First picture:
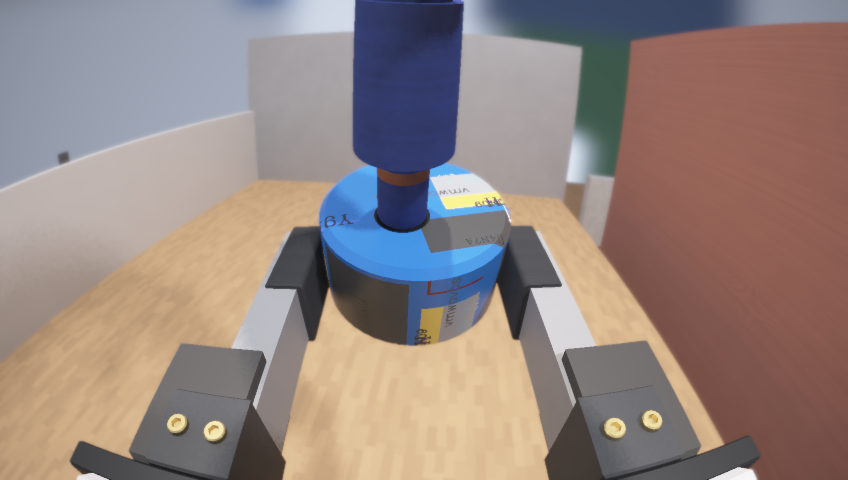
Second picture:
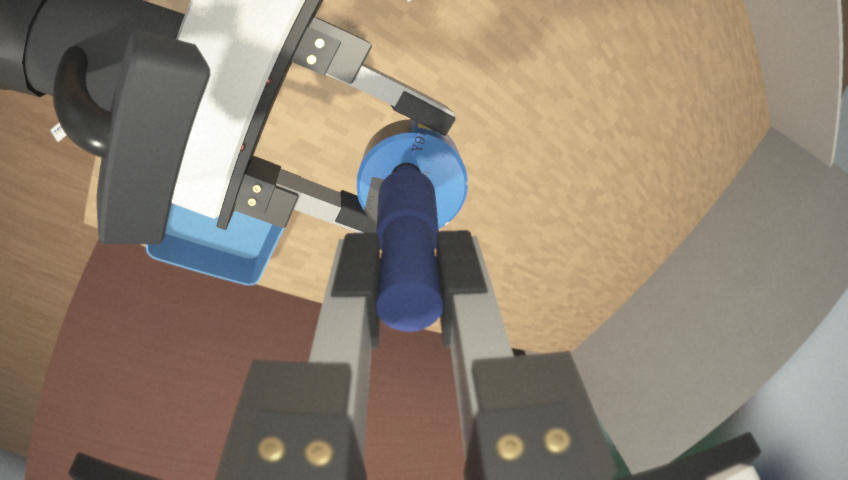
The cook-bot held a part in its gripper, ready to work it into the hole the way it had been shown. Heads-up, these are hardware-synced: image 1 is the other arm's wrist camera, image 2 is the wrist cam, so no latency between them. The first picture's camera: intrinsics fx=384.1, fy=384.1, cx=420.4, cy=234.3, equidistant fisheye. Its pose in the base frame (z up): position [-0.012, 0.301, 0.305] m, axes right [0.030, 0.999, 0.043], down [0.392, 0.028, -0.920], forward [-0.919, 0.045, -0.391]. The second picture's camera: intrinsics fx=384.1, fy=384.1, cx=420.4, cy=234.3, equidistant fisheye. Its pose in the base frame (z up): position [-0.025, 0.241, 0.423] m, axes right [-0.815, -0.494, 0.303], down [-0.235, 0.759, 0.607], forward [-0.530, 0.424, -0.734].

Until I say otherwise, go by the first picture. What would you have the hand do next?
It's lined up and straight, so slide it straight in.
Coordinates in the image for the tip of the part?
(402, 214)
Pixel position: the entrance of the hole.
(402, 214)
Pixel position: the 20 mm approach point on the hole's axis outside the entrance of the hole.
(403, 149)
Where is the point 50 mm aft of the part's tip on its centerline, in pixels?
(408, 25)
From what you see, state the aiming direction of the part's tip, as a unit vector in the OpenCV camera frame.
[-0.05, 0.76, 0.65]
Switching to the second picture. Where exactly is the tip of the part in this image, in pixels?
(406, 177)
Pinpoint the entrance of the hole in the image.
(406, 177)
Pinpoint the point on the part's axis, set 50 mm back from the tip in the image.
(407, 229)
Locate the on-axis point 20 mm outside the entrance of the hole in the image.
(406, 194)
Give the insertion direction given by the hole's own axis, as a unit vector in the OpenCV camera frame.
[-0.04, -0.51, 0.86]
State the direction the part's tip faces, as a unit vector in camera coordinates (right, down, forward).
[-0.04, -0.51, 0.86]
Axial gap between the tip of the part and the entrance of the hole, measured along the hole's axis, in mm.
0.1 mm
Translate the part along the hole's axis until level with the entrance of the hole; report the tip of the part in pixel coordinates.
(406, 177)
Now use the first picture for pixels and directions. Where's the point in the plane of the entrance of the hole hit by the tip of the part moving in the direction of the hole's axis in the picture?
(402, 214)
